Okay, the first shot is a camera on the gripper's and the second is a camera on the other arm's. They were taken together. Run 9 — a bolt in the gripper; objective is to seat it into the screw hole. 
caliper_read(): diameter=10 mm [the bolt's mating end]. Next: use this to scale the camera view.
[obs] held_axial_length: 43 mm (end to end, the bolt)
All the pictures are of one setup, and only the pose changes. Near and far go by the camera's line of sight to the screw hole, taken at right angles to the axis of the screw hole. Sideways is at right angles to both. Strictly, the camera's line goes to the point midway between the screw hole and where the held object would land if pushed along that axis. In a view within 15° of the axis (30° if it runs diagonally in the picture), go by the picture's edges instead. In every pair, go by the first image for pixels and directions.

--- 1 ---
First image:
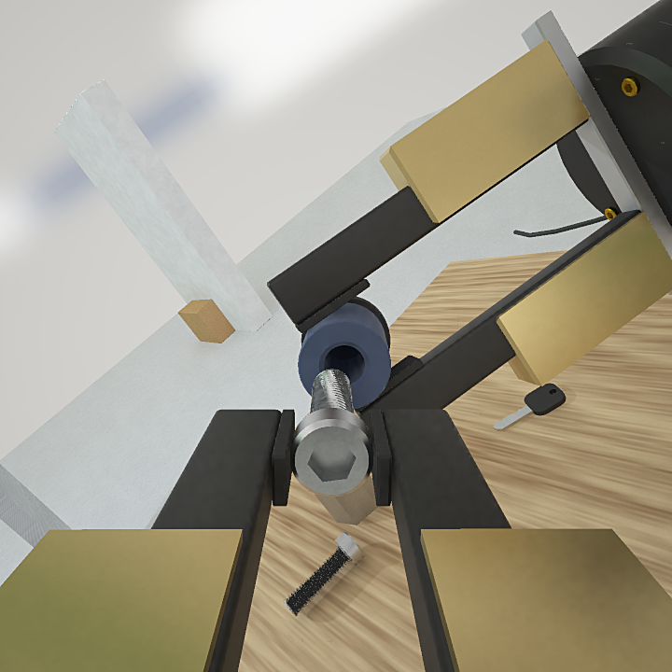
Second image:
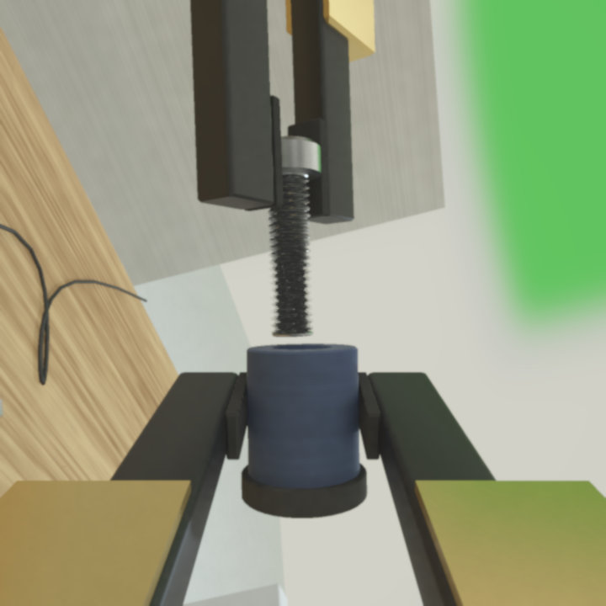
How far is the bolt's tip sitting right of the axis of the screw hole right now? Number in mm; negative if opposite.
-2.7
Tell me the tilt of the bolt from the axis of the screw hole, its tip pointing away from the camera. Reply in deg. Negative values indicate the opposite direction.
0
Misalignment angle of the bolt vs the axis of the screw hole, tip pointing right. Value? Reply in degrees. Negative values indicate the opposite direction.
-2
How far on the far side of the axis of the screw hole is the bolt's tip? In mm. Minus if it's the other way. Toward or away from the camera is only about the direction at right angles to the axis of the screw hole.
5.0
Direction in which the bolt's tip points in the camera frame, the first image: [-0.01, -0.23, 0.97]

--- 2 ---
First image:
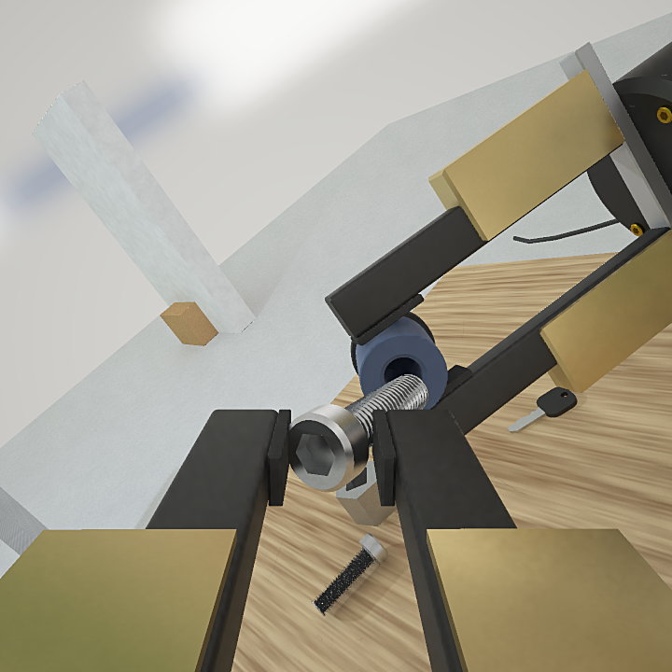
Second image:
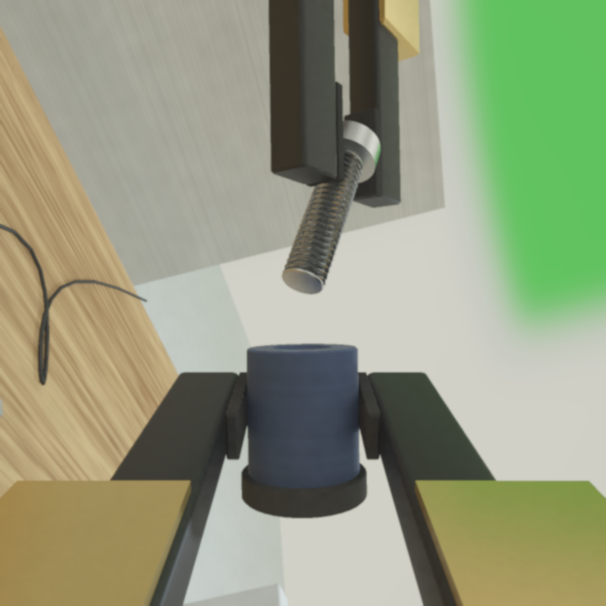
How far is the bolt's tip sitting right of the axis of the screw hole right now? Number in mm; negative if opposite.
0.1
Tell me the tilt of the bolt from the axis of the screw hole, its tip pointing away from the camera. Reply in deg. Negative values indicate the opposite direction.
14
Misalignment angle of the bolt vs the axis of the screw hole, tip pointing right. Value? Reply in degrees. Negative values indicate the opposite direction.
29
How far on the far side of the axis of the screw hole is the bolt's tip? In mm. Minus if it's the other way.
-0.2
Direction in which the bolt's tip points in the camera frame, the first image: [0.52, -0.18, 0.83]

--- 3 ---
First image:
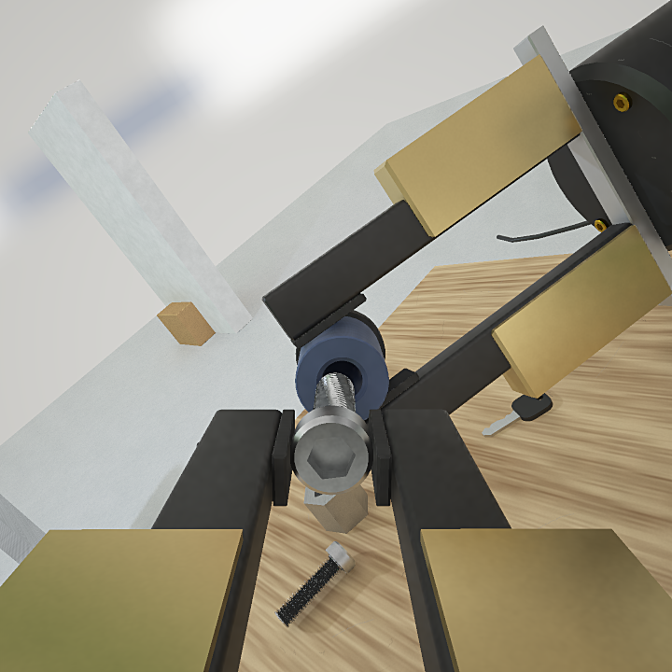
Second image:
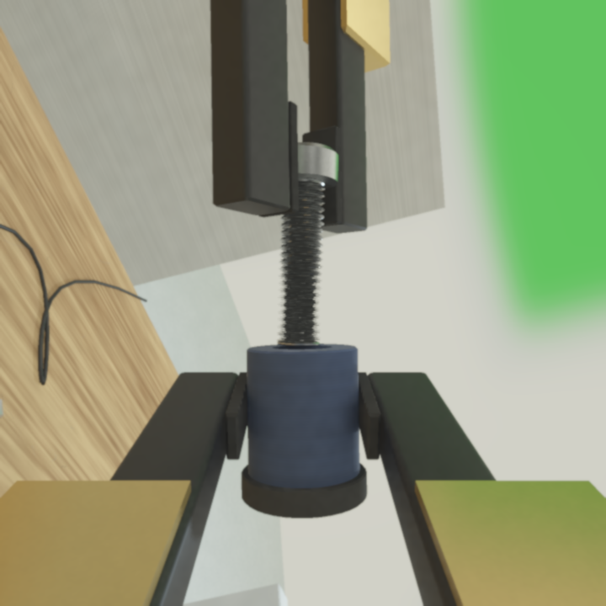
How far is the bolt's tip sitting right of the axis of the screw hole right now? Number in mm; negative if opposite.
-1.8
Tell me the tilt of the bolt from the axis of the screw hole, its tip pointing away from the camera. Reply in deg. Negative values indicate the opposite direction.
2
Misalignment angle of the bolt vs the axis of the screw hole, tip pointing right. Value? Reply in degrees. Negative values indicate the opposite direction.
1
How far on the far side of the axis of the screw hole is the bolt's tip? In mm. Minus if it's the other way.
2.1
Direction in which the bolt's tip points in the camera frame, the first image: [0.02, -0.19, 0.98]

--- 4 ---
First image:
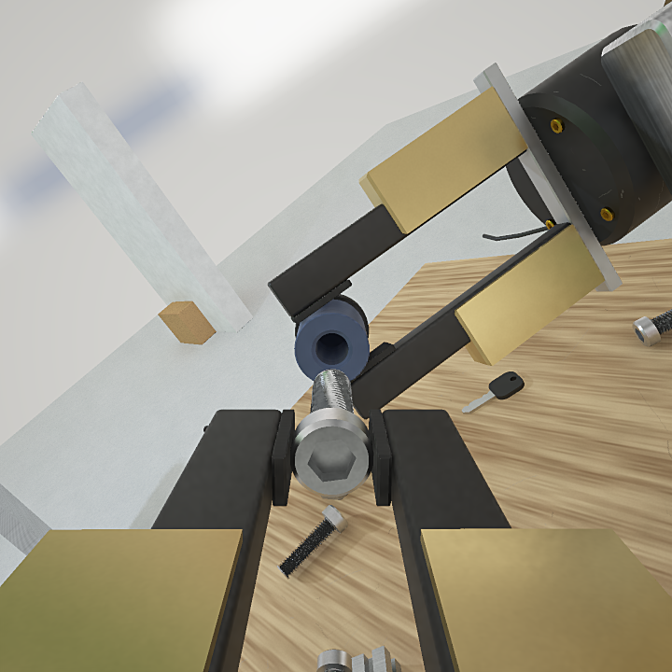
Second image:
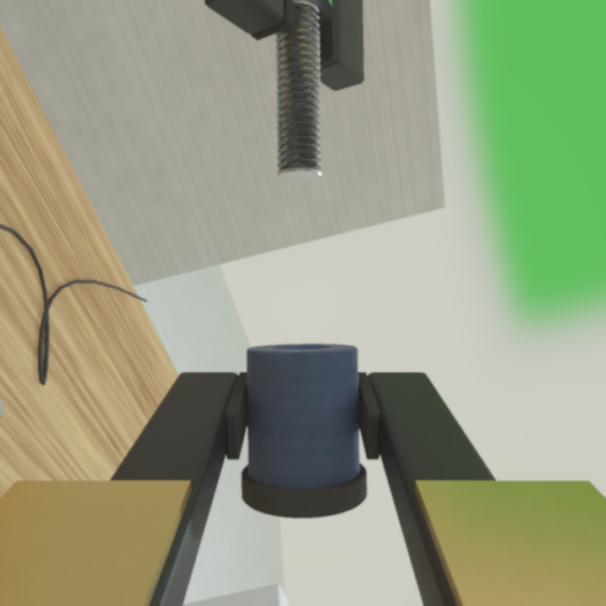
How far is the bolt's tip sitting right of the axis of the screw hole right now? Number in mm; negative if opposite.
0.0
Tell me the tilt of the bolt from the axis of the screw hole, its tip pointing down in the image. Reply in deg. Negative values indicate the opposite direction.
0
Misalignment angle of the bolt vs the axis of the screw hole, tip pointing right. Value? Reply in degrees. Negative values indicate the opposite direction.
0
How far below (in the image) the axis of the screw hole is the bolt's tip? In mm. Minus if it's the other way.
0.0
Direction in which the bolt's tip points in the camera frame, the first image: [-0.01, -0.23, 0.97]

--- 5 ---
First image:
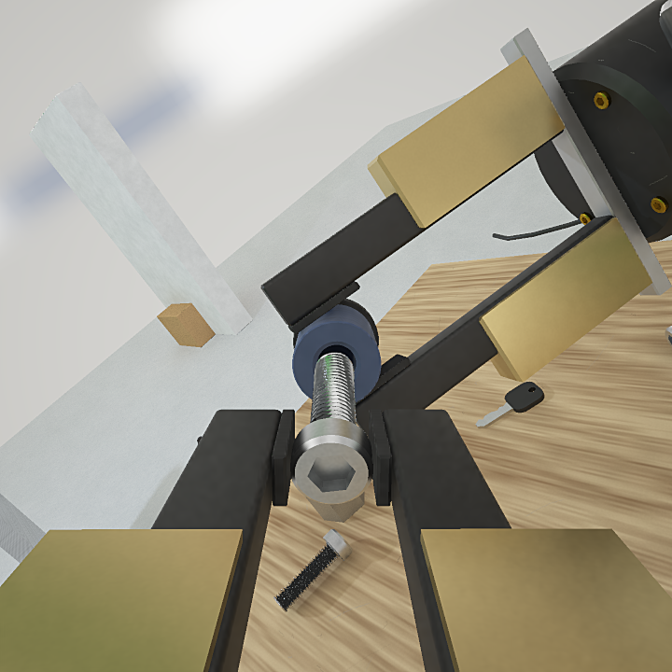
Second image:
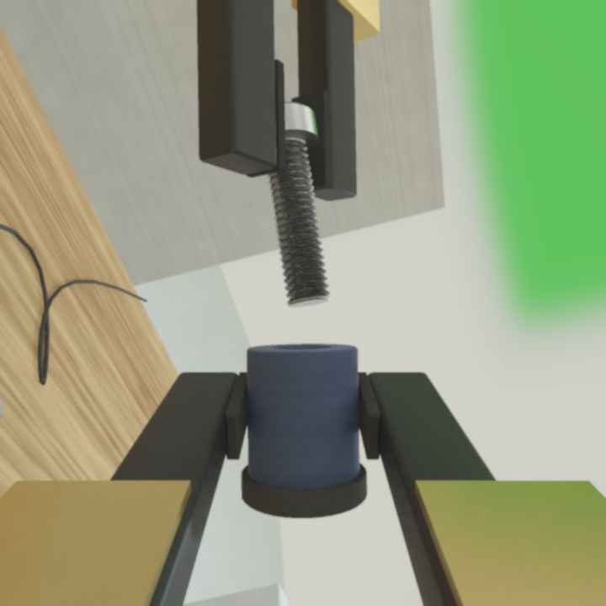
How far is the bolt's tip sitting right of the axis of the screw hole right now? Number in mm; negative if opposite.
-0.6
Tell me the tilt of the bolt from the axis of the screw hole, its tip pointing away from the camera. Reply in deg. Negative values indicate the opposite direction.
-10
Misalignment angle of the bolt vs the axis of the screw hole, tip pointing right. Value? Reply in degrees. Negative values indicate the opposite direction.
1
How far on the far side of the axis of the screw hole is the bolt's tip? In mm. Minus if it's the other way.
-1.7
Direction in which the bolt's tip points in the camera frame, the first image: [0.01, -0.39, 0.92]
